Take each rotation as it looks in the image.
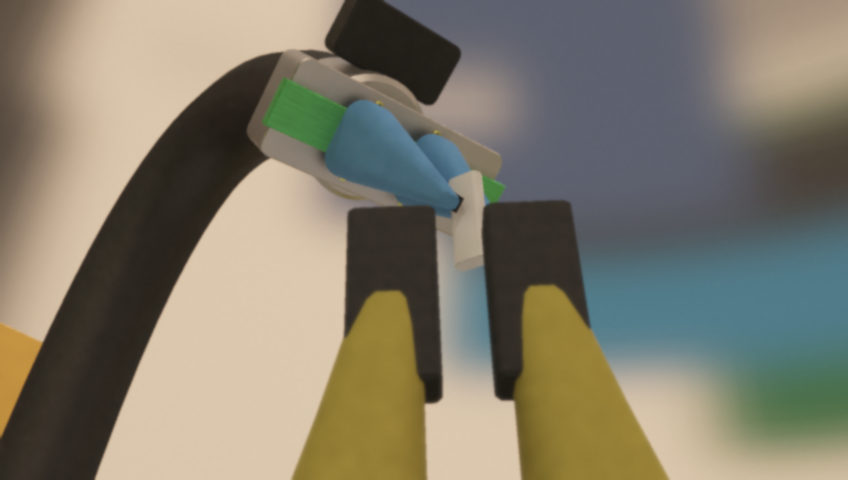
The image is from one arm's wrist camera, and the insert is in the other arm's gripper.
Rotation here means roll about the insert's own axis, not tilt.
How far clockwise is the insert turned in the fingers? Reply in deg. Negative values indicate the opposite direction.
24
